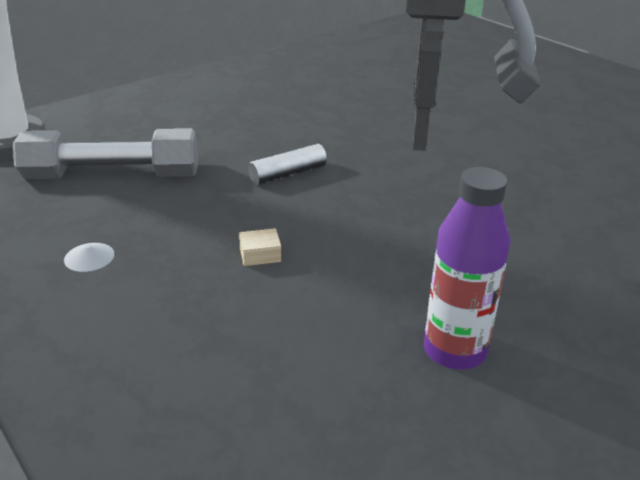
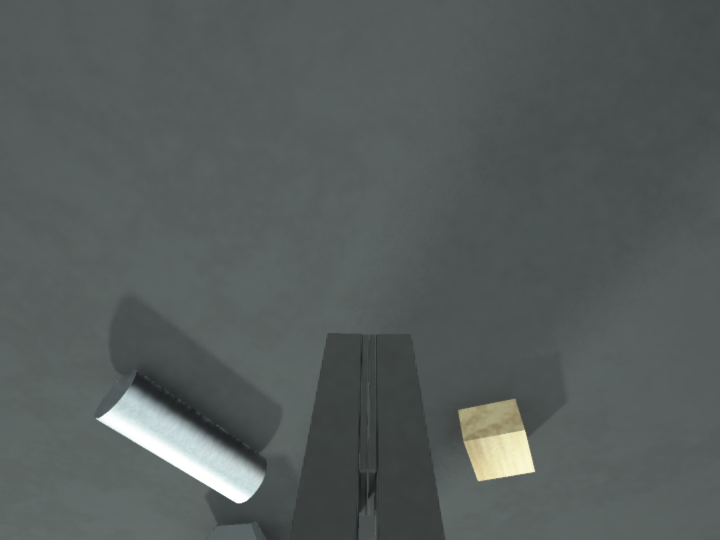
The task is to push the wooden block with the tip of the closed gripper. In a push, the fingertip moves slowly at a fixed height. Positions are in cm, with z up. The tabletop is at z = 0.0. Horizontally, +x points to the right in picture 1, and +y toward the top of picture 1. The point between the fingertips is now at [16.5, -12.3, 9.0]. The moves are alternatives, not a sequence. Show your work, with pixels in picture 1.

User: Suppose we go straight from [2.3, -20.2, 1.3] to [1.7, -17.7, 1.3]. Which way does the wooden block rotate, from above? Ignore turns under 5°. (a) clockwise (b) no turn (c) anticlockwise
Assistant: Center of mass: [260, 247]
Path: [259, 264] to [255, 247]
Looking along the push, its line passes 0.5 cm left of the center of mass.
Pushing on the left turns it clockwise.
Answer: a

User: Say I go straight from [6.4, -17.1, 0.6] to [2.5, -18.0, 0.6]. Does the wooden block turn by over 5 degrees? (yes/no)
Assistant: Center of mass: [260, 247]
Path: [307, 250] to [264, 255]
Looking along the push, its line passes 1.0 cm left of the center of mass.
Pushing on the left turns it clockwise.
Answer: yes

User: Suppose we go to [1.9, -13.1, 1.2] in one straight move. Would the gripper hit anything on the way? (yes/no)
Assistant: Path of the gripper's tip: [419, 146] to [261, 221]
Height above the table: 9.0 cm to 1.2 cm
Nothing is in the way.
Answer: no

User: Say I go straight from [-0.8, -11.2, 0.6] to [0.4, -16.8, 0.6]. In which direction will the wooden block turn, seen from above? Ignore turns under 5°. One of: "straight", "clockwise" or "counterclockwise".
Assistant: Center of mass: [260, 247]
Path: [235, 215] to [242, 248]
Looking along the push, its line passes 1.5 cm right of the center of mass.
Pushing on the right turns it counterclockwise.
Answer: counterclockwise
